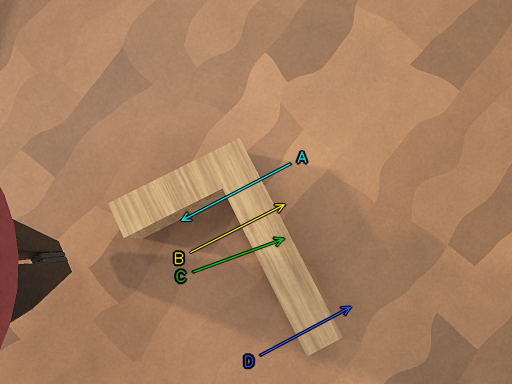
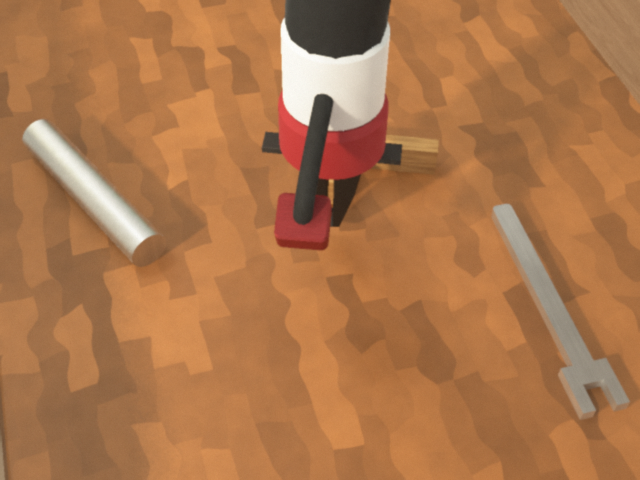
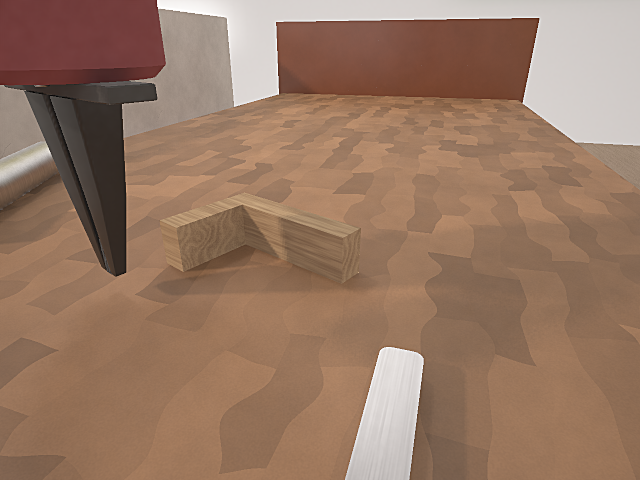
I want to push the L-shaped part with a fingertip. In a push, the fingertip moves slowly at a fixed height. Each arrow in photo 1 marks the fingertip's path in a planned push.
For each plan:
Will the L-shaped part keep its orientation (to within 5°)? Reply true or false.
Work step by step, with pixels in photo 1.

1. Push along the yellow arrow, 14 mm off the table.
Center of mass: (237, 228)
Path: (190, 252) to (284, 204)
The line of the push goes through the center of mass.
That leaves almost no lever to turn it.
Answer: true
